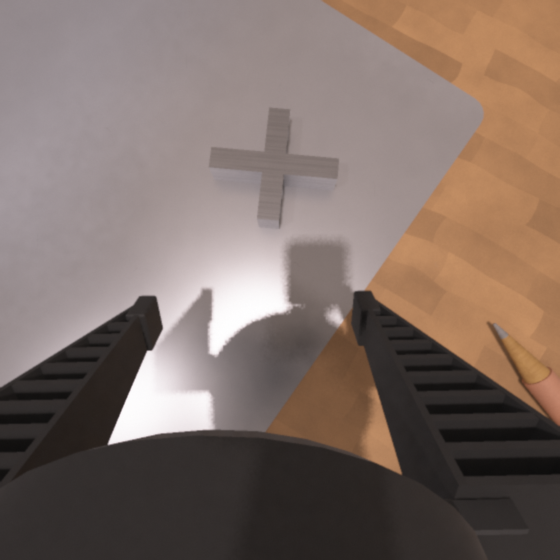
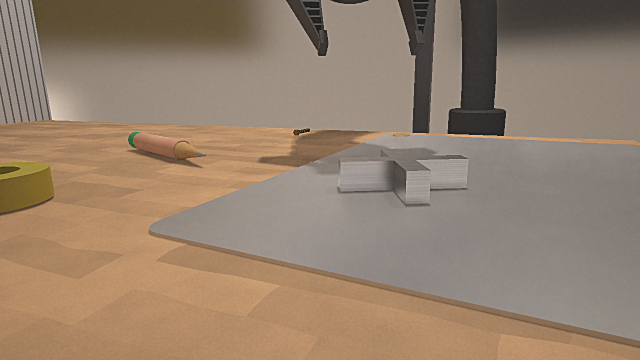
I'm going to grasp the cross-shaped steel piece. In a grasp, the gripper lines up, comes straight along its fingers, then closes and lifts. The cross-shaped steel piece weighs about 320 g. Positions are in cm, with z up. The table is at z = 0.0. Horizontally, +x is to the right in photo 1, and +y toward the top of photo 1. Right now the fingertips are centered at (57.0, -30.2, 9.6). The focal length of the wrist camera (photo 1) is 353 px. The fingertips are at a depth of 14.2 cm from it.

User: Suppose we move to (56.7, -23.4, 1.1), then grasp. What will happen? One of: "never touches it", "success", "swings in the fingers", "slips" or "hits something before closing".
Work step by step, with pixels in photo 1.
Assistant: Open fingertips: (203, 214) and (319, 212)
Their height above the table: 1.1 cm
Way in: clear.
The fingers overlap it by 1.2 cm from their tips.
Width at the pads: 1.6 cm
Once gripped, the pads press on it head-on.
Weight: about 320 g
Center of mass: (274, 169)
The pads can hold that.
Answer: success

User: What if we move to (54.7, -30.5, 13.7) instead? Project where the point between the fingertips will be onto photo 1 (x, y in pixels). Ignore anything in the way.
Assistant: (165, 316)

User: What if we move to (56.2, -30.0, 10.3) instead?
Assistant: (233, 304)

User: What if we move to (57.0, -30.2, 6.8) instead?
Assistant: (260, 312)

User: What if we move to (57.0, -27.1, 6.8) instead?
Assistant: (260, 249)
